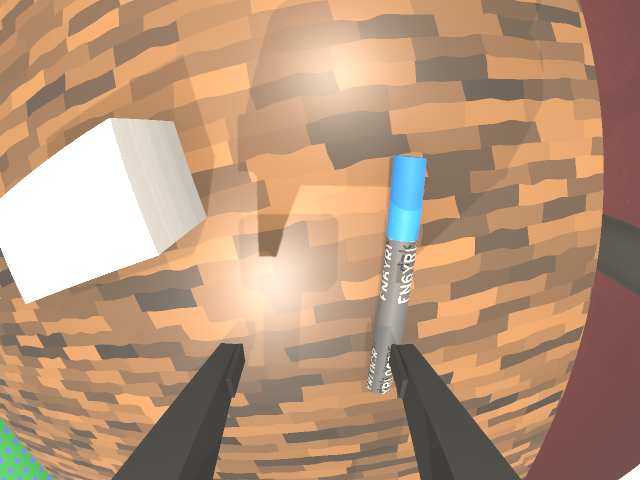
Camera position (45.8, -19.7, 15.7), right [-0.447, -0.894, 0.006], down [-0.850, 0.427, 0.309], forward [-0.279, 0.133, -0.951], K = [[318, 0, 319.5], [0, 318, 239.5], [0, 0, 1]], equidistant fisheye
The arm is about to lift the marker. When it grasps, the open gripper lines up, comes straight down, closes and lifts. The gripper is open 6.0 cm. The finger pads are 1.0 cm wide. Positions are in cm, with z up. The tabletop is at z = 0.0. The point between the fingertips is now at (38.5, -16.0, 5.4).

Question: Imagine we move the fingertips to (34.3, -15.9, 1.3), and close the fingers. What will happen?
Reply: A finger catches its edge, and pushes it aside.

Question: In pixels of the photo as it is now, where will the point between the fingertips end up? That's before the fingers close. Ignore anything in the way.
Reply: (348, 361)

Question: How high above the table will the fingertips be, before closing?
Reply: 1.3 cm

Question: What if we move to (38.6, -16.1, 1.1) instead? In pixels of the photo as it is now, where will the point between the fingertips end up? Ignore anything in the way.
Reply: (317, 300)

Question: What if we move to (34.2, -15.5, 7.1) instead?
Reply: (350, 445)

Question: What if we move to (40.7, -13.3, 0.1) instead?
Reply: (255, 281)

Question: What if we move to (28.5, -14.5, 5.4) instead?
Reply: (370, 471)

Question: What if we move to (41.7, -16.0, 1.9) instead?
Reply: (286, 258)

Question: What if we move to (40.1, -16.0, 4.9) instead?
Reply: (298, 318)
